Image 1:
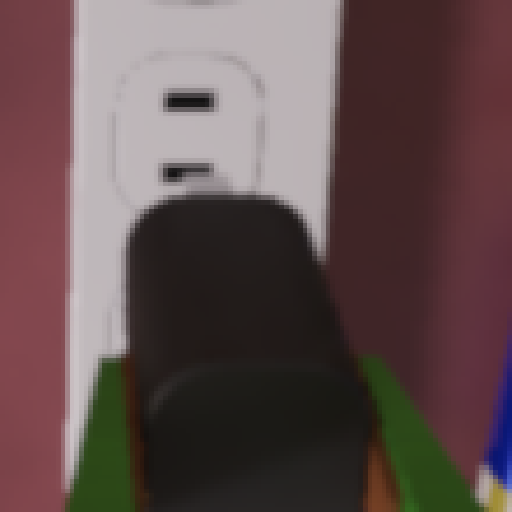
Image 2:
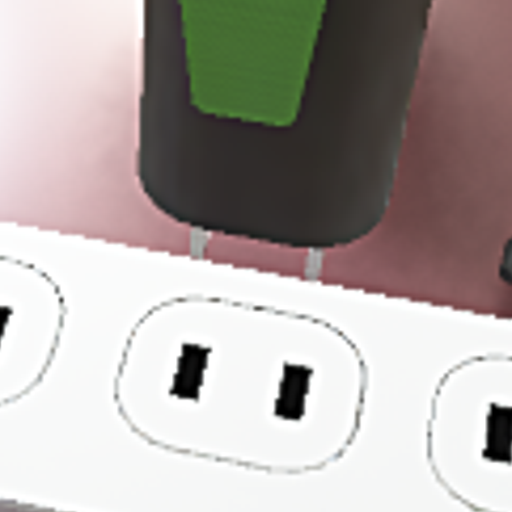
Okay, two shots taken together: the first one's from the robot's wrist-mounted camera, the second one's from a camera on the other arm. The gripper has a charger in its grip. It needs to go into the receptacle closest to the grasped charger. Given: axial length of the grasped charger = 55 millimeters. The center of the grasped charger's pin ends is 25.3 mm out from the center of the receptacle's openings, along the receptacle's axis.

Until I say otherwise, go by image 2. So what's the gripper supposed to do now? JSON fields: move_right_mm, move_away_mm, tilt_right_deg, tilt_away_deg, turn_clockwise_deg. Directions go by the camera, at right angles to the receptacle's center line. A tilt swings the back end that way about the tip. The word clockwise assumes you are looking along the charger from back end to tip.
{"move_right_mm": 0.0, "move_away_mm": 0.0, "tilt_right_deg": 0, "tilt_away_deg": 0, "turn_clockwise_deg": 0}
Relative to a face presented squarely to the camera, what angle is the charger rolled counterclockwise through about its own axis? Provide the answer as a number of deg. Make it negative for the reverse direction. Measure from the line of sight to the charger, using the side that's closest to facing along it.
-5
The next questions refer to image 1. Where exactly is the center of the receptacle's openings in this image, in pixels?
x=188, y=138
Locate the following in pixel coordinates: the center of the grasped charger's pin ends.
x=204, y=217
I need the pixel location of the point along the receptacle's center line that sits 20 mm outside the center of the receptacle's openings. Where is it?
x=200, y=199
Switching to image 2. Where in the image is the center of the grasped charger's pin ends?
x=258, y=250
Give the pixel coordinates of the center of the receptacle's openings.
x=241, y=381
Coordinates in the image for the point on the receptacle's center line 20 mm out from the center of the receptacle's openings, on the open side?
x=254, y=279
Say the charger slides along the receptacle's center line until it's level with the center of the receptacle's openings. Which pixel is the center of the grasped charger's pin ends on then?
x=241, y=381
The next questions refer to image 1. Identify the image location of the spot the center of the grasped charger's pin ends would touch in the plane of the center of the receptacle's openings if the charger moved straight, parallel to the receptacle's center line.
x=188, y=138
